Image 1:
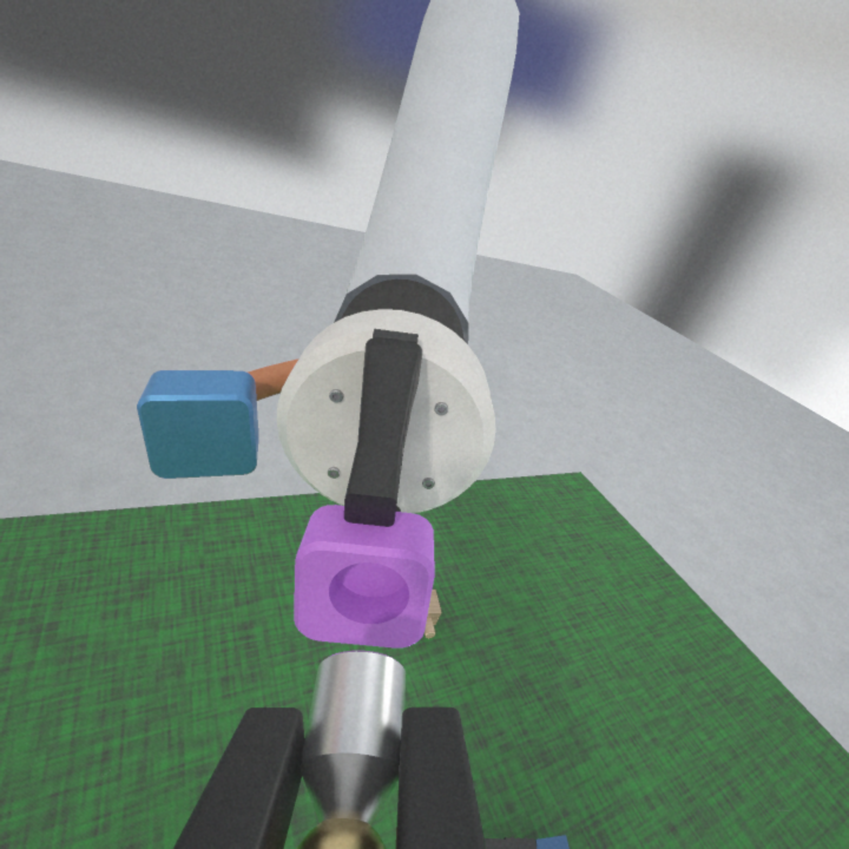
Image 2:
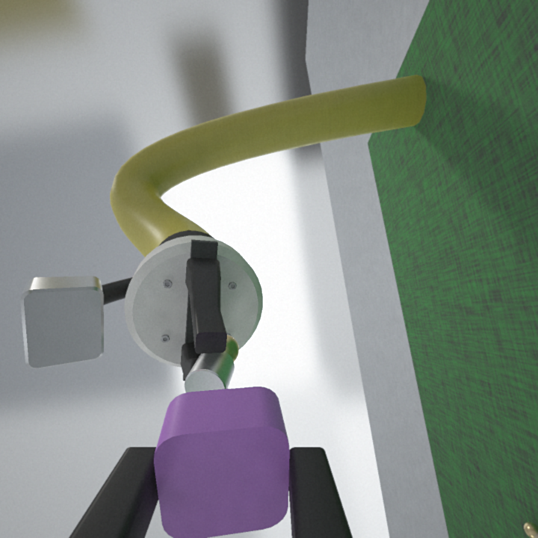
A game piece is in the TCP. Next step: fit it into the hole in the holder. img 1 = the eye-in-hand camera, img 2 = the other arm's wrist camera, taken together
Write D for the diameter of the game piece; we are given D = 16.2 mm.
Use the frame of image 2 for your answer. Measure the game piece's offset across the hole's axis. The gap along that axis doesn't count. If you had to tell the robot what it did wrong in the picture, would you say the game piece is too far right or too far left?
I'd say it's too far left.
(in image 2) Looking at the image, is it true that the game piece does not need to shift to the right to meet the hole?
No
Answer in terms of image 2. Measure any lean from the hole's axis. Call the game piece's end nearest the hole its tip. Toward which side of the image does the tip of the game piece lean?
Left
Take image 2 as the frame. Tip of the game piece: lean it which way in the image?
Right
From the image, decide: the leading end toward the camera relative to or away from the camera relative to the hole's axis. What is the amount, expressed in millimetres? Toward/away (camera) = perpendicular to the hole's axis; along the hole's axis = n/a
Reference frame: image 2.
away, 1.6 mm
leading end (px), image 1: [362, 670]
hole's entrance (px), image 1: [369, 594]
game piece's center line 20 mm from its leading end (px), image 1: [347, 807]
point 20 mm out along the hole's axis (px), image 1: [358, 669]
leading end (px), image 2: [204, 389]
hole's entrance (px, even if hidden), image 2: [217, 438]
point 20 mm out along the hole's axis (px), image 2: [219, 393]
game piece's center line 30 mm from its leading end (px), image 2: [224, 348]
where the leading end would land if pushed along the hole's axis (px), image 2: [198, 443]
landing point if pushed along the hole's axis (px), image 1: [375, 576]
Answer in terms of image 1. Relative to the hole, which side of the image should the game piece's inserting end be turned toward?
Right
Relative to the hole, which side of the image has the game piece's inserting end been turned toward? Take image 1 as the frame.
Left
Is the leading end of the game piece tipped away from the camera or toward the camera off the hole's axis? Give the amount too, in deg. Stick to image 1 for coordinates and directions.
toward, 13°
